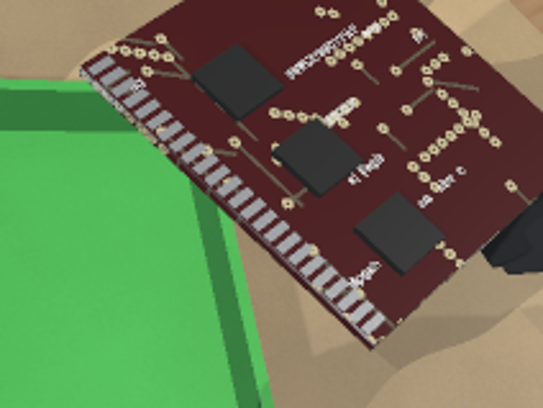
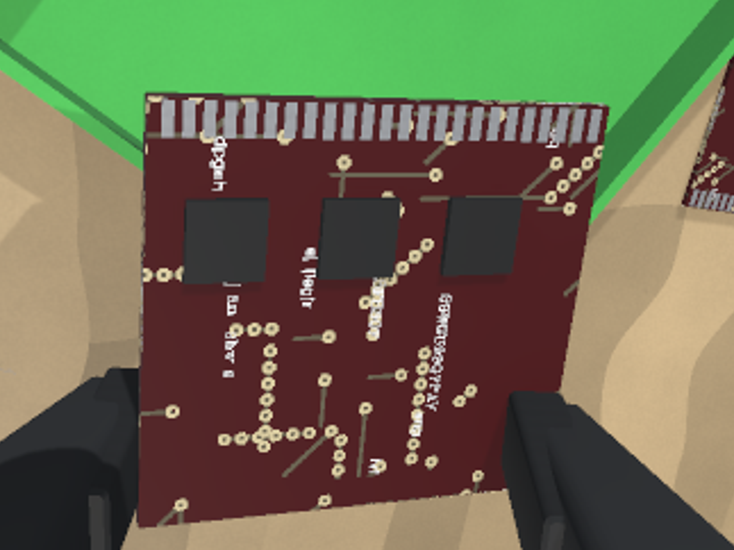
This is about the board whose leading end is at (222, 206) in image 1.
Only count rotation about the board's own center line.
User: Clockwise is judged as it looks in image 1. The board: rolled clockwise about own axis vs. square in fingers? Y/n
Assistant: no

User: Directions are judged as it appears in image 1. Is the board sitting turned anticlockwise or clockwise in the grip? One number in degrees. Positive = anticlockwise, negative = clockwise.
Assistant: 20

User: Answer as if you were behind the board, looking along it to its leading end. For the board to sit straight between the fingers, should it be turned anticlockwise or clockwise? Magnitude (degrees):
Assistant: 20° anticlockwise
